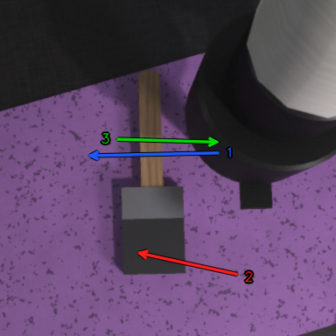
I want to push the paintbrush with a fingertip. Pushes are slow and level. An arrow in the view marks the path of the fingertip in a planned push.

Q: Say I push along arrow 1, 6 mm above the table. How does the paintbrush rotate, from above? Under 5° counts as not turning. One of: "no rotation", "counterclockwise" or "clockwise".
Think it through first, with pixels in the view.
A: The push goes from (217, 152) to (90, 155).
In the view, it goes mostly left.
The center of mass is at (151, 192).
The push's line passes above the center of mass.
Pushing left, above the center of mass, turns it counterclockwise.
Answer: counterclockwise
